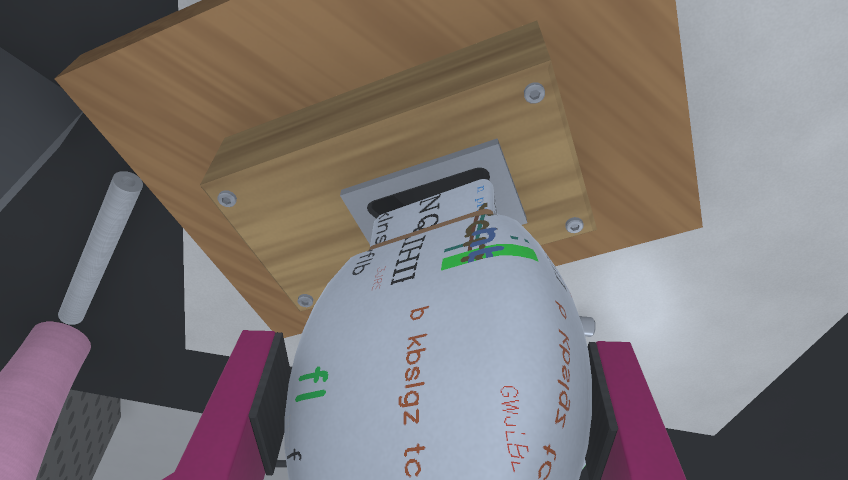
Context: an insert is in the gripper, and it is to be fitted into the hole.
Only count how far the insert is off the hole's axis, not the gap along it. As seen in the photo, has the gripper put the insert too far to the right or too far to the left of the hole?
It has put it too far to the right.
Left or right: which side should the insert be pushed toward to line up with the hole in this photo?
left
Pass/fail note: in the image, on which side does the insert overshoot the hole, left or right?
Right
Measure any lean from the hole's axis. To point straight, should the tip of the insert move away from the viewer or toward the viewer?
away
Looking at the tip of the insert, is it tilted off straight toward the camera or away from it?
Toward
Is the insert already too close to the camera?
Yes
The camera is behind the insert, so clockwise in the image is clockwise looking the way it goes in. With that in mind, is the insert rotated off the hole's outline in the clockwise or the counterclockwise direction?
It's rotated off in the counterclockwise direction.
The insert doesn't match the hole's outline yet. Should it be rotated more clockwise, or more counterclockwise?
It should be rotated more clockwise.
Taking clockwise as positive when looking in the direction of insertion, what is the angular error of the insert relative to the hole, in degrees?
-9°
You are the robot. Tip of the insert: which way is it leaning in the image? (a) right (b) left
a
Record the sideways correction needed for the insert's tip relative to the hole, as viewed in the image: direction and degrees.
Left, 3°
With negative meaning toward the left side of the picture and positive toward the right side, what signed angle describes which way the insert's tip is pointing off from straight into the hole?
+3°
